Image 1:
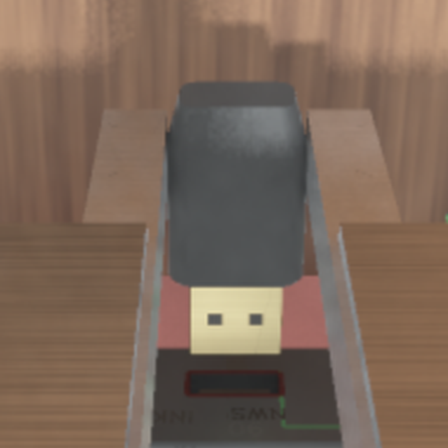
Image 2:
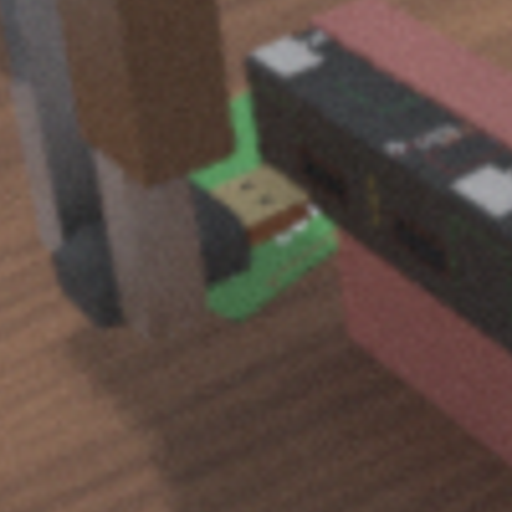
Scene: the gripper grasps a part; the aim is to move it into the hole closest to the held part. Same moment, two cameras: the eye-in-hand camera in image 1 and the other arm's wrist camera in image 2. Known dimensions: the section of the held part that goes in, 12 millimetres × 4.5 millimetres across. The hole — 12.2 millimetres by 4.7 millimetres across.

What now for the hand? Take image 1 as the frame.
It's lined up and straight, so guide it straight in.
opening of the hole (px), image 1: x=234, y=383
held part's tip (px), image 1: x=234, y=345
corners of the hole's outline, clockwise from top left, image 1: x=189, y=373, x=278, y=373, x=280, y=394, x=189, y=394
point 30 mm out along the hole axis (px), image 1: x=236, y=188
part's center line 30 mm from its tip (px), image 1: x=237, y=143
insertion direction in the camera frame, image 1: [0.00, 0.90, 0.43]
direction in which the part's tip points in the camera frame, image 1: [0.00, 0.91, 0.42]
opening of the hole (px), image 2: x=323, y=175
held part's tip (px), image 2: x=289, y=191
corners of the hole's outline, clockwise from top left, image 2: x=299, y=147, x=344, y=178, x=347, y=204, x=303, y=172
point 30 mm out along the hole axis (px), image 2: x=153, y=254
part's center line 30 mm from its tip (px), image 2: x=116, y=272
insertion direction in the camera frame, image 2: [0.81, -0.37, 0.46]
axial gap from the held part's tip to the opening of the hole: 6 mm
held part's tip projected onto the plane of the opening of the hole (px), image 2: x=323, y=175
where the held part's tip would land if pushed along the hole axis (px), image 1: x=234, y=383
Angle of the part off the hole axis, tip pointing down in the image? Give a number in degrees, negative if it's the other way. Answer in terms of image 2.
0
